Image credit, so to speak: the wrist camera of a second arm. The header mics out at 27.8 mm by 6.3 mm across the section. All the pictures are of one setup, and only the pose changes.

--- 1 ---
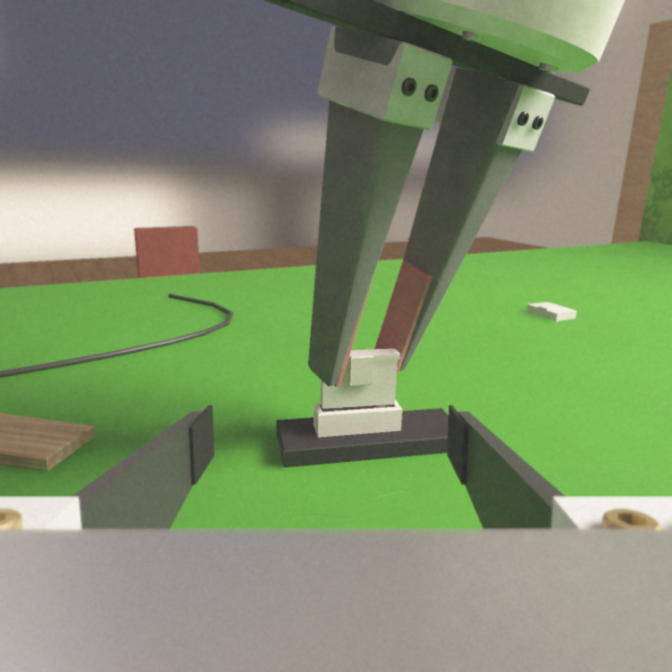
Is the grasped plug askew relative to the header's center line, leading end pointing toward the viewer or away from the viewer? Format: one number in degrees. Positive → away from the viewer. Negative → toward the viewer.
0
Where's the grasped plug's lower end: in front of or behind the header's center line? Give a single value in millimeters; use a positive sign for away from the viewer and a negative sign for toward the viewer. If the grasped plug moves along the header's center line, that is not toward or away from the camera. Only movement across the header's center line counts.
0.0
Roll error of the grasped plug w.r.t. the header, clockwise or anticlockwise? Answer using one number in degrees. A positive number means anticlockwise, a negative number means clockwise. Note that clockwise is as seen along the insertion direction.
0
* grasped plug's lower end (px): (357, 403)

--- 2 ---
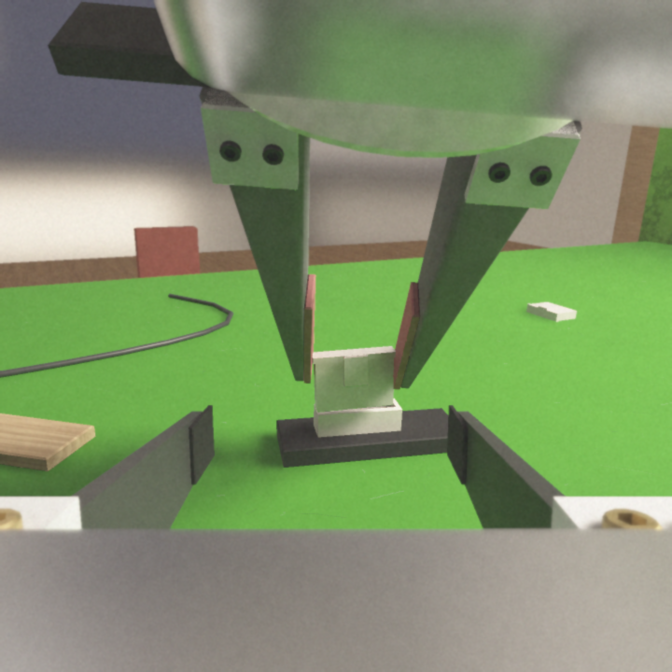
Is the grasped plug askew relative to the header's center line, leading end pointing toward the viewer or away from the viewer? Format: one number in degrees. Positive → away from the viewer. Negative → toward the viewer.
0
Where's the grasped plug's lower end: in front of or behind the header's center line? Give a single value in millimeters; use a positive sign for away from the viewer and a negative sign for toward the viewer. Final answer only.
-9.2
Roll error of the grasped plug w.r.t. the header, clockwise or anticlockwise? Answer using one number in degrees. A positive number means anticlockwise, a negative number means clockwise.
-2
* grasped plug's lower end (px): (354, 405)

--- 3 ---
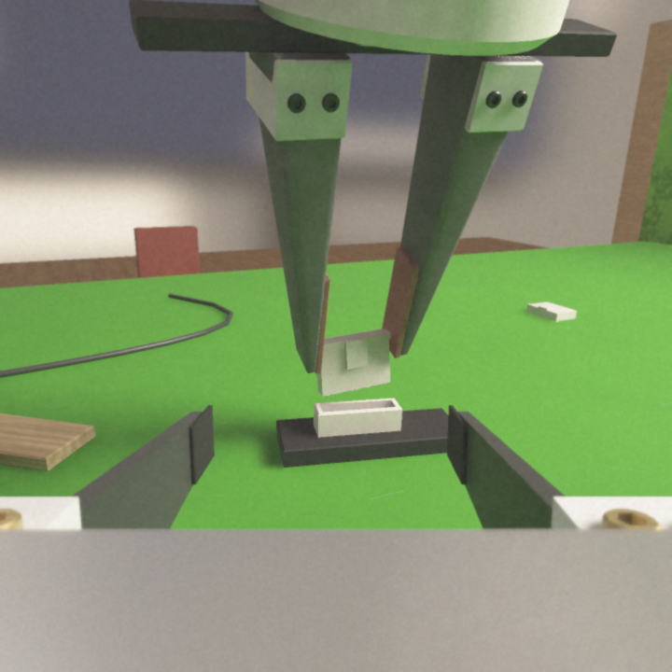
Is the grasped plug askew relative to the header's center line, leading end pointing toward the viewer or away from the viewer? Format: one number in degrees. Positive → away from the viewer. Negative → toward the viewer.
1
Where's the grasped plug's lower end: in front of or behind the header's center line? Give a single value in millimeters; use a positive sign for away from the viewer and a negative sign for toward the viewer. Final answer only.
4.4
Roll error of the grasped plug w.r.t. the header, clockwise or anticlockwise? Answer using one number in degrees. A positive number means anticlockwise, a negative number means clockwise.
9
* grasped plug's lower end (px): (354, 387)
